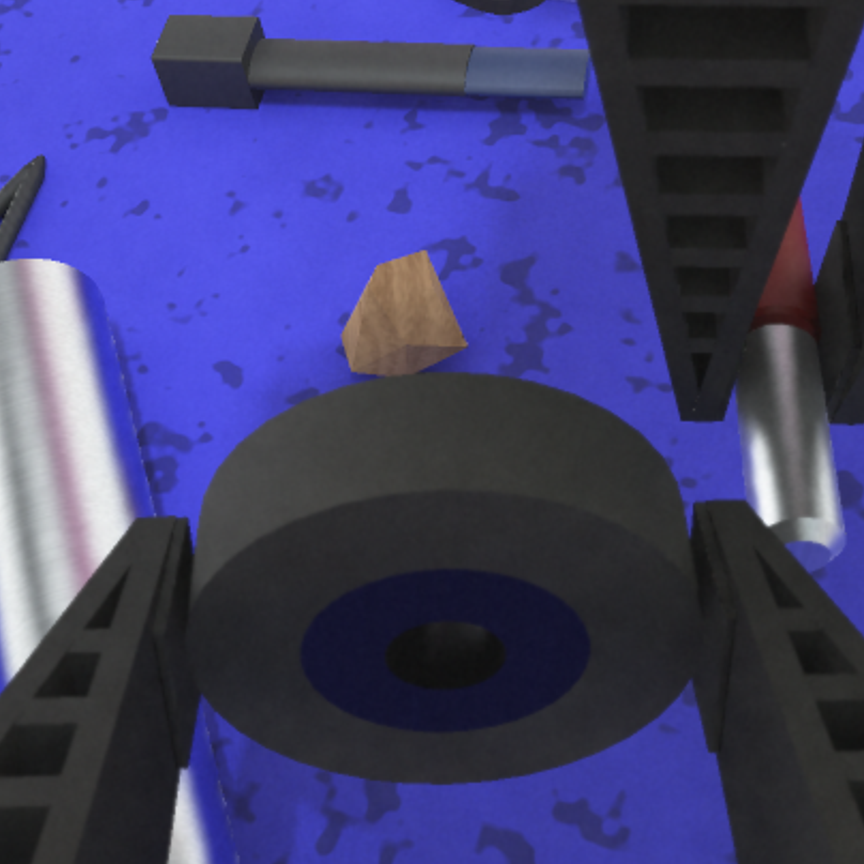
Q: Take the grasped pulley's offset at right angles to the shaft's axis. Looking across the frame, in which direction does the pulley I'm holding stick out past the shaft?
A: To the left.
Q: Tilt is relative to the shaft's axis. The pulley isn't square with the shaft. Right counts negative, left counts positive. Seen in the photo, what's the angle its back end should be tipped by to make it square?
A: 4°
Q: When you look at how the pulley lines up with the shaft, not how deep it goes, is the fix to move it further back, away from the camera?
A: Yes
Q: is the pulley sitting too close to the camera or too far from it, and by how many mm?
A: too close to the camera, 9 mm
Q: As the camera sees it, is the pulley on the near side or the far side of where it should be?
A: the near side
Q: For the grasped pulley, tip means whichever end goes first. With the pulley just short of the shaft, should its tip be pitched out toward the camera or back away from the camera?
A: Out toward the camera
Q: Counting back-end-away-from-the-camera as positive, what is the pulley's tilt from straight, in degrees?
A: -5 degrees
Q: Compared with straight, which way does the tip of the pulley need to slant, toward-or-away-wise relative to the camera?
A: Toward the camera
